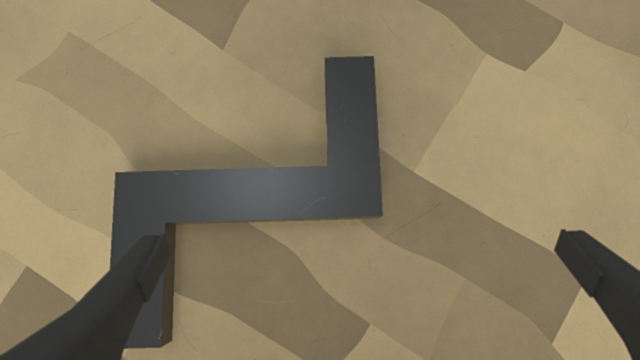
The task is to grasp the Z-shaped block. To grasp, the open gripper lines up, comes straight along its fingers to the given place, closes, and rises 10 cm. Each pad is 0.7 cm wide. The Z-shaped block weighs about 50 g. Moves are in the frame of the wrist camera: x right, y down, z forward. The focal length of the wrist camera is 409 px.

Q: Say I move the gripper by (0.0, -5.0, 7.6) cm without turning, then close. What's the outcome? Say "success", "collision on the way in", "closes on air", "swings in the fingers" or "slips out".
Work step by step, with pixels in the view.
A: Open fingertips: (234, 102) and (455, 99)
Their height above the table: 1.0 cm
Way in: clear.
The fingers overlap it by 0.6 cm from their tips.
Width at the pads: 2.1 cm
Once gripped, the pads press on it head-on.
Weight: about 50 g
Center of mass: (250, 195)
The pads can hold that.
Answer: success

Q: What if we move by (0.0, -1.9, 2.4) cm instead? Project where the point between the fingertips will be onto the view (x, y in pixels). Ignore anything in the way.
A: (354, 166)
